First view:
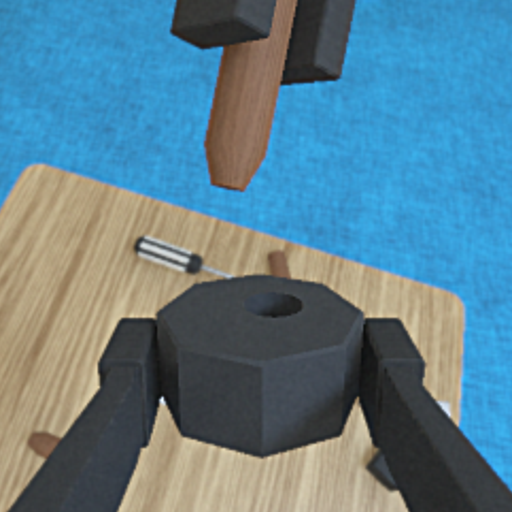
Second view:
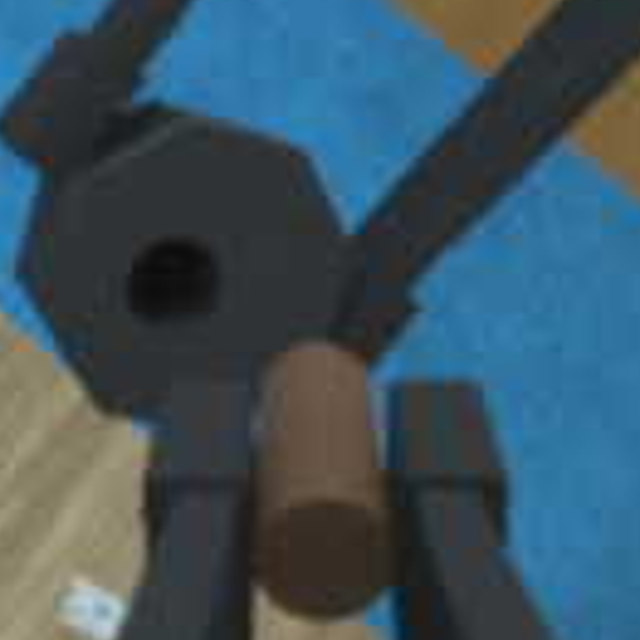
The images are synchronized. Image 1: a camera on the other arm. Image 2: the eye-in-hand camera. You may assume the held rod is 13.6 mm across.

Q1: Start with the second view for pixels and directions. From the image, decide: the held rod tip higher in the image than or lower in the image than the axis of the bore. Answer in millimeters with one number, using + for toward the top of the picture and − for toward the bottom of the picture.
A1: -4.3
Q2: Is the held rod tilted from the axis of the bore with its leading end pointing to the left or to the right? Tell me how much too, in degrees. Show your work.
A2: Leading end at (315, 367)
30 mm back along its center line: (321, 490)
If it were straight, that would be at (422, 453)
The difference has a component of 93.6 px to the left
At about 8.82 px/mm, that's 93.6 / 8.82 = 10.6 mm
Its tail end leans asin(10.6 / 30) = 21° that way, so its leading end points to the right
So: Right, 21 degrees
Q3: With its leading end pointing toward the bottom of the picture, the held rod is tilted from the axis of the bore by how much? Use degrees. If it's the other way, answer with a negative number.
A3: -6
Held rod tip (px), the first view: (227, 187)
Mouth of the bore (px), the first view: (273, 304)
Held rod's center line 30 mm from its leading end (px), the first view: (254, 50)
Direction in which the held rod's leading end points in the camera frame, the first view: [-0.20, 0.98, -0.02]
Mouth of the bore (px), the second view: (175, 286)
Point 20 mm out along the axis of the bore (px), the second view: (218, 324)
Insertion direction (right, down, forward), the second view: [-0.36, -0.21, 0.91]
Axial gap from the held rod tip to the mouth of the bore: 28.6 mm
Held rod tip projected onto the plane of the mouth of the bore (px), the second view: (241, 309)
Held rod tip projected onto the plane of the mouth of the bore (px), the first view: (228, 310)
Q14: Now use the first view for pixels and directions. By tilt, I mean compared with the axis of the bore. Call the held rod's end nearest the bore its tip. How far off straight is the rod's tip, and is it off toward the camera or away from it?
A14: 19°, toward the camera
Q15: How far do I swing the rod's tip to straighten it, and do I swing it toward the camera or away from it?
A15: 19°, away from the camera
